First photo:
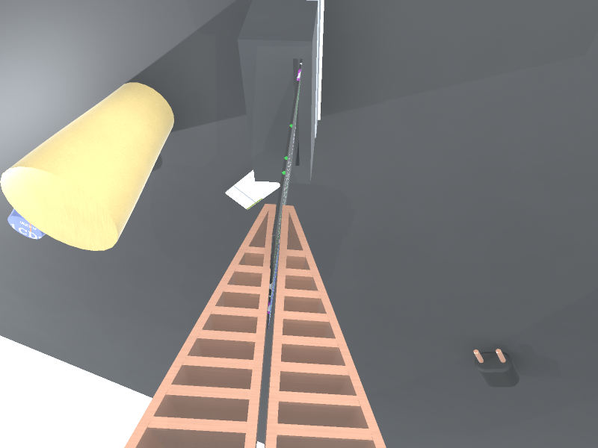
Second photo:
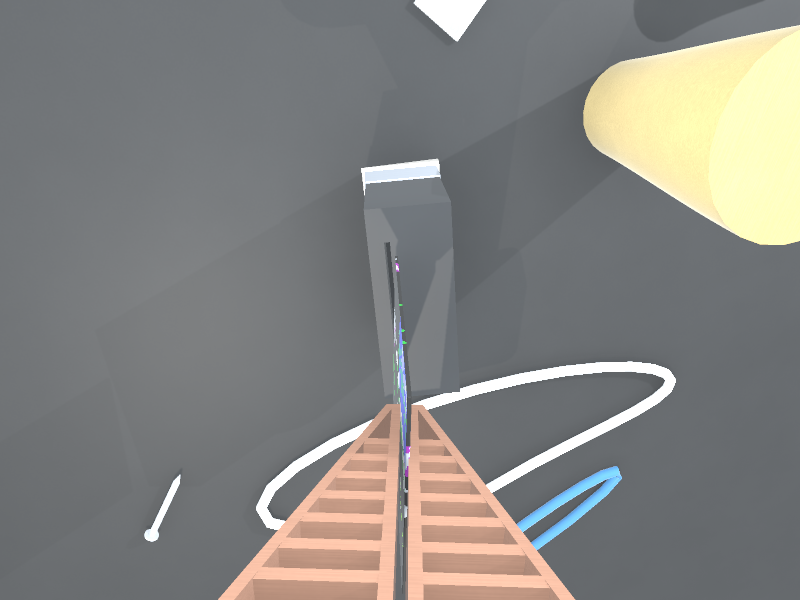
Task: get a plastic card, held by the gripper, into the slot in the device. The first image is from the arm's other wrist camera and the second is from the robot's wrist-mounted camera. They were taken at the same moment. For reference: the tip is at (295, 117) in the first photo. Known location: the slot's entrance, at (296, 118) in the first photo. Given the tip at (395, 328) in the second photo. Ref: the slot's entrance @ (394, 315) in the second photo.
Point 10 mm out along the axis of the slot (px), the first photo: (294, 132)
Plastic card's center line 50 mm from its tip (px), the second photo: (400, 409)
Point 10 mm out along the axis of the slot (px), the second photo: (394, 328)
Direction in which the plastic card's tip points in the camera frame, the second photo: [-0.03, -0.40, 0.92]
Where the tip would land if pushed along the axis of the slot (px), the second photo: (394, 323)
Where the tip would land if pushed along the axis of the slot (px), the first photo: (296, 112)

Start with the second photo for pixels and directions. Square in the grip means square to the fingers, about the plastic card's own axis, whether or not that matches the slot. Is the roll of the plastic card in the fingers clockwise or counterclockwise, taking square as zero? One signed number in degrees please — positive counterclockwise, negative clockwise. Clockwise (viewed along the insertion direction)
0

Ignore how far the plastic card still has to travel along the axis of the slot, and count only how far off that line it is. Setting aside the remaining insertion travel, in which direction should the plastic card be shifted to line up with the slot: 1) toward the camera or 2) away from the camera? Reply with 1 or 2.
1

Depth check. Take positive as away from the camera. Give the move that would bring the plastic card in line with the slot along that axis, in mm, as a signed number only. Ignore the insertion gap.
-3.1

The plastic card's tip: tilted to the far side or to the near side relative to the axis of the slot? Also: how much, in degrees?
Far side, 1°

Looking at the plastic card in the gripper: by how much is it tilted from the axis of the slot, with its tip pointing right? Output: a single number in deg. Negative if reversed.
0

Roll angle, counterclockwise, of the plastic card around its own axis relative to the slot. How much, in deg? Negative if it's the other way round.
-6

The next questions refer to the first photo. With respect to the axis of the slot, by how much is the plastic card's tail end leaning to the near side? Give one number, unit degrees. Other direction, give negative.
-1

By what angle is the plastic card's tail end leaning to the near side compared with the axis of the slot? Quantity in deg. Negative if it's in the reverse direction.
-1
